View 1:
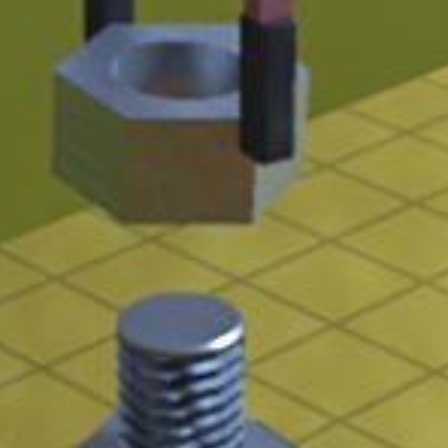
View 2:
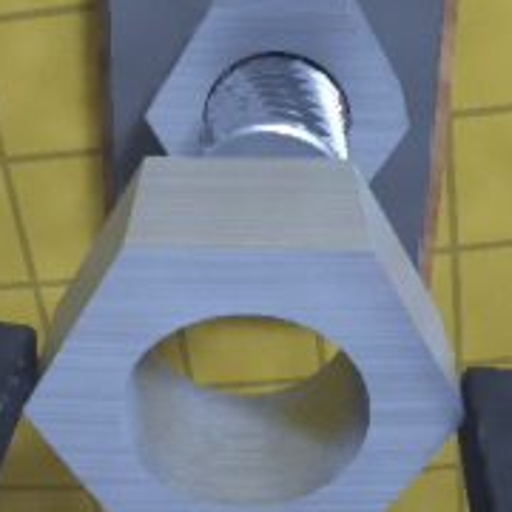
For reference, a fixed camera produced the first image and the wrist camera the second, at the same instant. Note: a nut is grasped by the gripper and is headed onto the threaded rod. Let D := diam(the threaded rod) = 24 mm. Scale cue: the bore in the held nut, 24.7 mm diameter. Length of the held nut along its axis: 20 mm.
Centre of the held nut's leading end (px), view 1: (177, 175)
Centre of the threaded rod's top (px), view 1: (180, 318)
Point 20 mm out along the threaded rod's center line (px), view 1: (180, 219)
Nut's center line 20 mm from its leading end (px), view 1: (182, 71)
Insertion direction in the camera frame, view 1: [0.00, 0.88, 0.47]
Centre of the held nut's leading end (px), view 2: (247, 309)
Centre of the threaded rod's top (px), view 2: (269, 202)
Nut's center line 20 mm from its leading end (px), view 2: (245, 416)
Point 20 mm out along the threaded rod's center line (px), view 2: (262, 276)
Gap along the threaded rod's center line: 28 mm
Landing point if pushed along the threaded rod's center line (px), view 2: (260, 199)
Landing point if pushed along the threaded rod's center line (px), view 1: (178, 315)
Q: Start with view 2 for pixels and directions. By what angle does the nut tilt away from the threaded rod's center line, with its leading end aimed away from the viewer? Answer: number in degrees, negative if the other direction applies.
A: 1
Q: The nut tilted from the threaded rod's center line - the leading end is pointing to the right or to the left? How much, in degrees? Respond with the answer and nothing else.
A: Left, 3 deg
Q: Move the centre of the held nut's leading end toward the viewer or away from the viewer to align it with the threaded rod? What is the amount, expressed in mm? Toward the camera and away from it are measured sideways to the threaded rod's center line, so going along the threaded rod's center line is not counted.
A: 0 mm
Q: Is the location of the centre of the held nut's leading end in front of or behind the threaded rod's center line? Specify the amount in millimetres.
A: 0 mm
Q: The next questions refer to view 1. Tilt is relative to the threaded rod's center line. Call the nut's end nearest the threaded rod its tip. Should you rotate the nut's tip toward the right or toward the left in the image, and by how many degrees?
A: Toward the right, 3°
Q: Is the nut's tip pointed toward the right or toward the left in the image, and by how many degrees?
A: Toward the left, 3°
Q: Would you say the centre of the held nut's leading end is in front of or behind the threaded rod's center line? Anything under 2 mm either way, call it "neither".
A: neither
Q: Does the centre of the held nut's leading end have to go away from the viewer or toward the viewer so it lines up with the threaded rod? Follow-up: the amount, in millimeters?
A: Toward, 1 mm
